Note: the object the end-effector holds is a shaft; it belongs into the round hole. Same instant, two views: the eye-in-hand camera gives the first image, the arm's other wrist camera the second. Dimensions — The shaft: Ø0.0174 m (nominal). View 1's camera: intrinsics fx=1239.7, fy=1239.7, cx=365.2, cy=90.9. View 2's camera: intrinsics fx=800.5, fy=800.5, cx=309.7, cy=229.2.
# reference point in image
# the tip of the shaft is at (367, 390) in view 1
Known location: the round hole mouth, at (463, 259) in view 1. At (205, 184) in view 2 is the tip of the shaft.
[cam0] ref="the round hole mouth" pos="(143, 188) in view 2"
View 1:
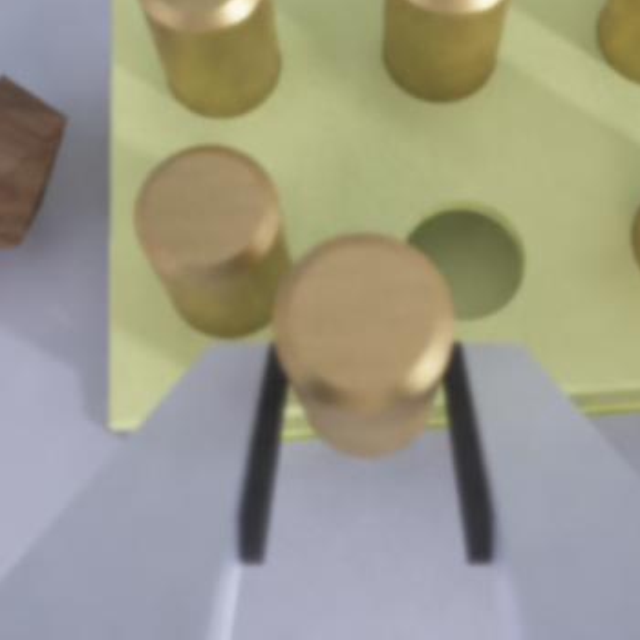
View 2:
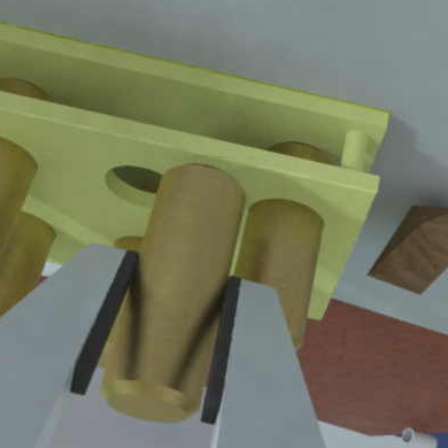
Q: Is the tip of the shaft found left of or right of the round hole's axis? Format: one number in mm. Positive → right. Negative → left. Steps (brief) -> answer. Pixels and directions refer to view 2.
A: Tip at (205, 184), round hole at (143, 188)
Gap along the axis ≈ 6.4 mm
Pushed straight in, it lands at (212, 158)
Its miss has a component of 57.6 px right
Scale that way ≈ 4.73 px/mm
Offset = 57.6 / 4.73 = 12.2 mm
So: 12.2
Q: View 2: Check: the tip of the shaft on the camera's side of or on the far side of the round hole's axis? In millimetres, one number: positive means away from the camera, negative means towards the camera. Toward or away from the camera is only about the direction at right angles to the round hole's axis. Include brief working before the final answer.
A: View 2: tip at (205, 184), round hole at (143, 188)
View 1: tip at (367, 390), round hole at (463, 259)
Let g be the gap along the axis, d the offset away from view 2's camera, and s the offset to the right in view 2
s ≈ 12.2 mm
In view 2 it looks -4.5 mm out along the axis: 0.87 g + 0.49 d - 0.02 s = -4.5
In view 1 it looks -19.6 mm out along the axis: 0.29 g + 0.94 d - 0.2 s = -19.6
Solving: g = 6.5 mm, d = -20.3 mm
So: -20.3
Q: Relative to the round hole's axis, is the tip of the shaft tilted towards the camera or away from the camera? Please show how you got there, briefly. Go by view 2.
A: Tip at (205, 184)
30 mm back along its center line: (170, 318)
If it were straight, that would be at (168, 320)
The difference has a component of 2.1 px towards the camera
At about 2.01 px/mm, that's 2.1 / 2.01 = 1.0 mm
Its rear end leans asin(1.0 / 30) = 2° that way, so its tip points away from the camera
So: Away
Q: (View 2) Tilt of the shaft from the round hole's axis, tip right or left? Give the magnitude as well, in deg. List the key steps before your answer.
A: Tip at (205, 184)
30 mm back along its center line: (170, 318)
If it were straight, that would be at (168, 320)
The difference has a component of 1.5 px right
At about 5.53 px/mm, that's 1.5 / 5.53 = 0.3 mm
Its rear end leans asin(0.3 / 30) = 1° that way, so its tip points left
So: Left, 1 deg
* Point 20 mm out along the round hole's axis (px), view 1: (474, 214)
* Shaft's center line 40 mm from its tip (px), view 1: (363, 331)
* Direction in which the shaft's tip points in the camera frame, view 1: [0.01, 0.37, 0.93]
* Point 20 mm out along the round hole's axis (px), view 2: (118, 266)
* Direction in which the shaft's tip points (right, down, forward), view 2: [0.14, -0.84, 0.52]
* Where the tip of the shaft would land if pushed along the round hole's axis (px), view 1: (367, 399)
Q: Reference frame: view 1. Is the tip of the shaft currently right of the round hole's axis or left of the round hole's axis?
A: Left
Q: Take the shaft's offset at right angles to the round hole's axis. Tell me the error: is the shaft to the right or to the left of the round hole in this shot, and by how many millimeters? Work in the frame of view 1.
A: To the left, 13.5 millimeters
